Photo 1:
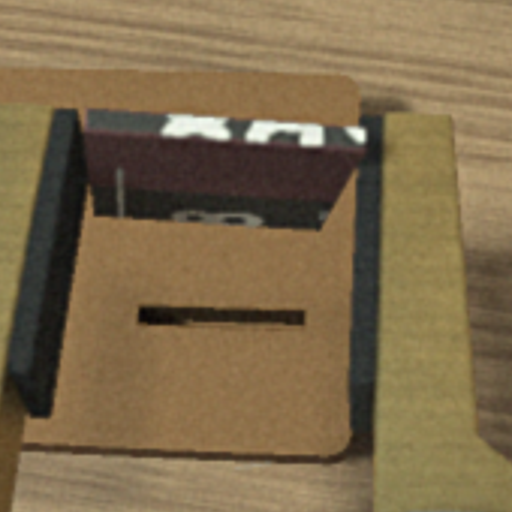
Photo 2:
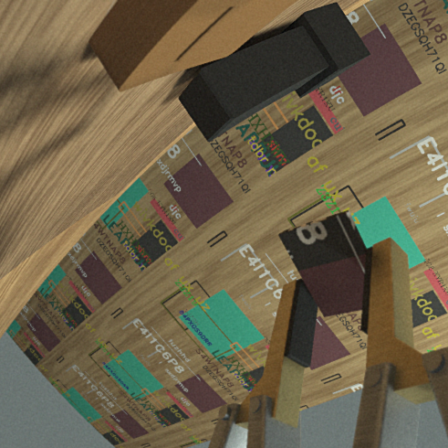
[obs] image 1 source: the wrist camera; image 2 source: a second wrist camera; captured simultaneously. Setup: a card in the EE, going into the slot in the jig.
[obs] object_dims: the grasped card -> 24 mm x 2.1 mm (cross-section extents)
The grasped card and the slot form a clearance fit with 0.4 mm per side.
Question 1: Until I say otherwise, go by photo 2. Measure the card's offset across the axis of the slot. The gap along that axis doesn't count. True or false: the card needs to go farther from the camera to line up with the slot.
False
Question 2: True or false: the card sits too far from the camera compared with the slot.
True
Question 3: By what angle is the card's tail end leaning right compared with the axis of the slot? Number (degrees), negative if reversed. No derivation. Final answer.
-8
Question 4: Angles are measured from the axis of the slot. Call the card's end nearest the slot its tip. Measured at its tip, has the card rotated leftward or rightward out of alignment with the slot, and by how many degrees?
Rightward, 8°
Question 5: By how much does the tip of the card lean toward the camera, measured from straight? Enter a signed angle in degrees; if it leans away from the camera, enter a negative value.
5°
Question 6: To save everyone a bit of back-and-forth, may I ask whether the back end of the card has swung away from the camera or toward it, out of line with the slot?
Away
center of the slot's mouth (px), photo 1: (221, 317)
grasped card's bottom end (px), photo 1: (207, 214)
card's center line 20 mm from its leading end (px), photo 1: (218, 165)
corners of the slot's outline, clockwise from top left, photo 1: (139, 304), (305, 310), (304, 329), (137, 323)
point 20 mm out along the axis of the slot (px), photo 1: (206, 290)
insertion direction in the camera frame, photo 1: [-0.02, 0.27, 0.96]
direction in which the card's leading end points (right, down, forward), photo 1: [-0.17, 0.26, 0.95]
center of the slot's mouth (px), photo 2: (202, 35)
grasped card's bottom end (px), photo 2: (311, 222)
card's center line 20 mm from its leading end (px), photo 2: (340, 278)
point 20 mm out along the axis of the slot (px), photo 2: (240, 92)
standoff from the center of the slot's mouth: 61.8 mm
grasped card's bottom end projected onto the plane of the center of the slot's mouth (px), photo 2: (191, 46)
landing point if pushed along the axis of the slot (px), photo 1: (254, 318)
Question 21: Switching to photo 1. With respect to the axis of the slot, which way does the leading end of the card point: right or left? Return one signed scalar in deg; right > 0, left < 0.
-9
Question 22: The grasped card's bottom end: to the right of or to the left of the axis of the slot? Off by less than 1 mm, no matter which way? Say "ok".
right
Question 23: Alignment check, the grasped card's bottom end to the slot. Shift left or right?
left
